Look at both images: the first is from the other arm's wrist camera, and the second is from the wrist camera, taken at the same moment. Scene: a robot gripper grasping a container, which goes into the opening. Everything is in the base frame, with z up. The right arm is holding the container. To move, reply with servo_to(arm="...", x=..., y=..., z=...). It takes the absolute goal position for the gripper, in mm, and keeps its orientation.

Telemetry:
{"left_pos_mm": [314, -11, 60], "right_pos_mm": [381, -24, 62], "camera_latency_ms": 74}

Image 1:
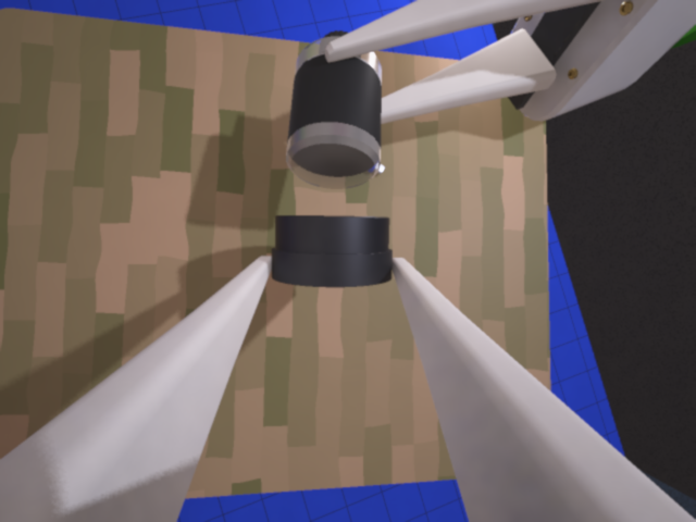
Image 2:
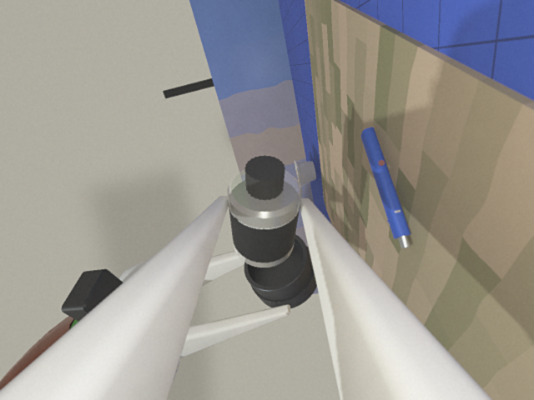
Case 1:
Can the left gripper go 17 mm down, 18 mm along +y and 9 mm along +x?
servo_to(arm="left", x=323, y=7, z=43)
